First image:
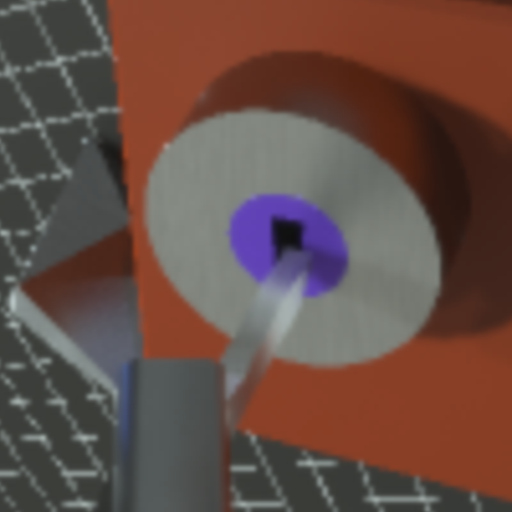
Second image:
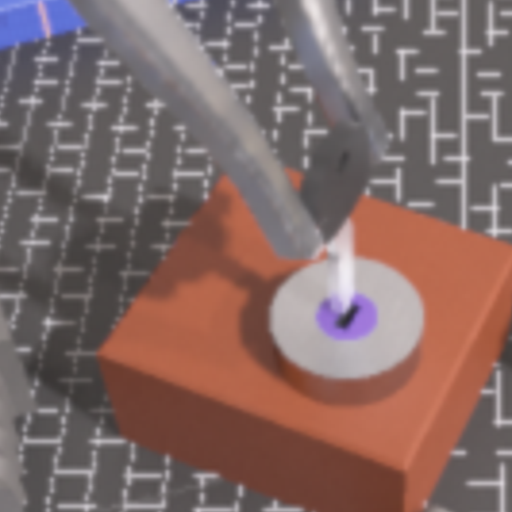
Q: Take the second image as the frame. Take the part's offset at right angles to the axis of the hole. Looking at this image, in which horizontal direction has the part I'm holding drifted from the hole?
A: To the left.
